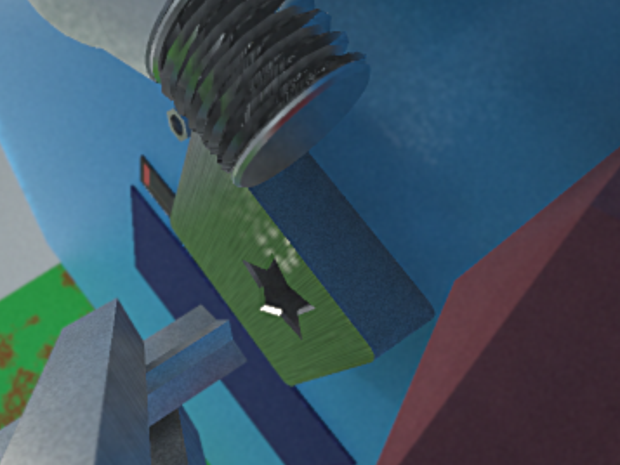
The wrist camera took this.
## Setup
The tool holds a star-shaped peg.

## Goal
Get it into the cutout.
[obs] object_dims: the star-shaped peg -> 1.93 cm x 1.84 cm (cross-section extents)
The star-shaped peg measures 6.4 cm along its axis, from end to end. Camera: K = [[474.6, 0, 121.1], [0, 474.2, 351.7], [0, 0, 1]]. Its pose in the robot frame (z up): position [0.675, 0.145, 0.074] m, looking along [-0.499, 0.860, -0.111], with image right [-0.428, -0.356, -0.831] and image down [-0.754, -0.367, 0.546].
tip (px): (221, 336)
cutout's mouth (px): (276, 294)
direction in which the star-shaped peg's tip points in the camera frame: [0.83, -0.52, 0.18]
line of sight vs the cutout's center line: 65°
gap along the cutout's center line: 18.5 mm
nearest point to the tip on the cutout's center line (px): (220, 332)
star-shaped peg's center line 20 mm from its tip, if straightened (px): (159, 378)
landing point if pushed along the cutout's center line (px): (277, 299)

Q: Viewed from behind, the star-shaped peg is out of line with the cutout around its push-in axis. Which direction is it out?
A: Clockwise

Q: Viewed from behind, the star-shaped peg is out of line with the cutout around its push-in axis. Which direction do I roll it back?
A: Counterclockwise

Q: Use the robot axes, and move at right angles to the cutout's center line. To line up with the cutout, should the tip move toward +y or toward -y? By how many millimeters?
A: -y, 0.5 mm

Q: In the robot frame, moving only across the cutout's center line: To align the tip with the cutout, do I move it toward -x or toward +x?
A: +x

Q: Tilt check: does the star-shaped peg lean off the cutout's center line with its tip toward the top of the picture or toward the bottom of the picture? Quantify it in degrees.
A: down, 1°

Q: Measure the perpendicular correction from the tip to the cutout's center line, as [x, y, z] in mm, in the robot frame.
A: [1.8, -0.5, 0.0]

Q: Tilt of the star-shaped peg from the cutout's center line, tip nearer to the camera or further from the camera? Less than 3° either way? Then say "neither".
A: further

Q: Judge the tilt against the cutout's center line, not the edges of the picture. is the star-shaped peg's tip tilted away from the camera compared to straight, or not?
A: yes

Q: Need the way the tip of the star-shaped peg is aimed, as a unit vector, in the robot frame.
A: [-0.06, 0.05, -1.00]

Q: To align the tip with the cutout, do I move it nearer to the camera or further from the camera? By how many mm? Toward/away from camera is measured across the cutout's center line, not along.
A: nearer, 1.5 mm

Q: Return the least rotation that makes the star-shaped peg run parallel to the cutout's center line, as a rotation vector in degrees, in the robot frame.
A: [-3, -3, 0]
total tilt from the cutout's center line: 4°
